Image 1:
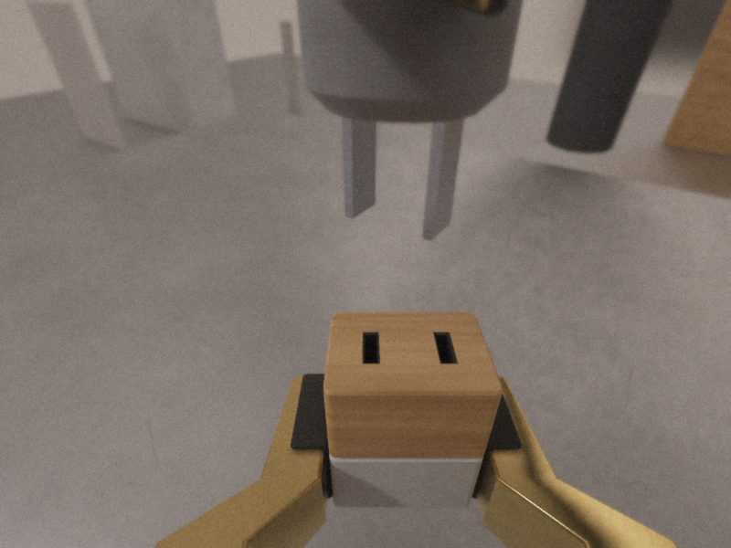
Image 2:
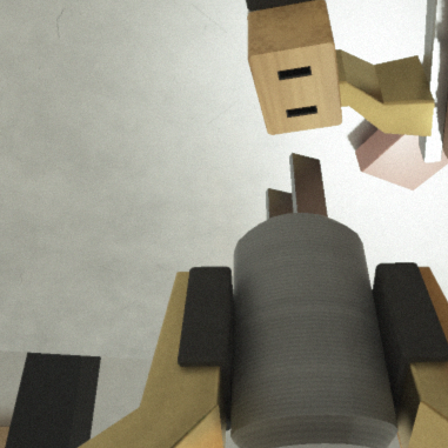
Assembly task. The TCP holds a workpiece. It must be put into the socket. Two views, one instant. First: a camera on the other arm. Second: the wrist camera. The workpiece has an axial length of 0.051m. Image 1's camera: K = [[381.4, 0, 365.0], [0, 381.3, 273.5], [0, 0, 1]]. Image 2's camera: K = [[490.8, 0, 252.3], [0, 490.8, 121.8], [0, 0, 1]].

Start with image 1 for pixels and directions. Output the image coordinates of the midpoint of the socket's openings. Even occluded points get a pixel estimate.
[408, 347]
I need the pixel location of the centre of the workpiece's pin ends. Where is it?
[396, 221]
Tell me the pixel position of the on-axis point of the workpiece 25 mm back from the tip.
[406, 17]
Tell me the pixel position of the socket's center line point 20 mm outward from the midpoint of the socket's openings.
[416, 244]
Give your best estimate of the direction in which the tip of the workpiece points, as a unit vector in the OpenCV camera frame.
[0.00, 0.84, 0.55]
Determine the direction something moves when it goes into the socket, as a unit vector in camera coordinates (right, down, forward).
[0.00, 0.84, 0.55]
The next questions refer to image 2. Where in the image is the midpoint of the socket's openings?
[298, 93]
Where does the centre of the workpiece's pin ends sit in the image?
[291, 174]
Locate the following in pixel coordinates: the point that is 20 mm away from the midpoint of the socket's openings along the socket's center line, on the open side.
[305, 157]
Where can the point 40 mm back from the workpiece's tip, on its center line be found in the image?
[308, 377]
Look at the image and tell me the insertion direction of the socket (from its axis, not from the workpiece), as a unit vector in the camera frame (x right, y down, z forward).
[-0.01, -0.72, 0.69]
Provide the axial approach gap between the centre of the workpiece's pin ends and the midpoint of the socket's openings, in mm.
22 mm
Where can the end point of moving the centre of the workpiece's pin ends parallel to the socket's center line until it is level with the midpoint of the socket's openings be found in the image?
[285, 103]
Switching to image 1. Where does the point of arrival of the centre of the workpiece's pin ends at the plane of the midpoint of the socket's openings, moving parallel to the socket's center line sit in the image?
[391, 333]
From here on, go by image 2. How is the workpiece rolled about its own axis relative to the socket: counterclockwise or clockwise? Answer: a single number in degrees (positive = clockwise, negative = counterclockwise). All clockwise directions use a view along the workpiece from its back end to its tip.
33
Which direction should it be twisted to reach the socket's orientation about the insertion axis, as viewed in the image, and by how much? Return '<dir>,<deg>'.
counterclockwise,33
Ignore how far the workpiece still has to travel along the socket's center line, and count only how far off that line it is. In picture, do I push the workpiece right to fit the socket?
Yes
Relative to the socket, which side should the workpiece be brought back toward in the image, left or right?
Right
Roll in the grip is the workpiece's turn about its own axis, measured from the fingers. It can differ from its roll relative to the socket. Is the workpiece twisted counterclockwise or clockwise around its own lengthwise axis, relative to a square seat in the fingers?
Clockwise
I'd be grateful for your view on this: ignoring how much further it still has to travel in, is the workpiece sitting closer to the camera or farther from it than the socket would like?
farther
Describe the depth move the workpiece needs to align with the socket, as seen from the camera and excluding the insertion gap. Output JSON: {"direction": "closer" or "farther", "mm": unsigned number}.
{"direction": "closer", "mm": 3}
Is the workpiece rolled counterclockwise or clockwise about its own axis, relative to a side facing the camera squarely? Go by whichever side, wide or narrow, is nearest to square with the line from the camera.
Clockwise
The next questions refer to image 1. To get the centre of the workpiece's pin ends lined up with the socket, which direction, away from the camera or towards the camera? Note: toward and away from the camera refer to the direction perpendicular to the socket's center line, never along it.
Towards
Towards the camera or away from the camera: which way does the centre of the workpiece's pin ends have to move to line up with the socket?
Towards
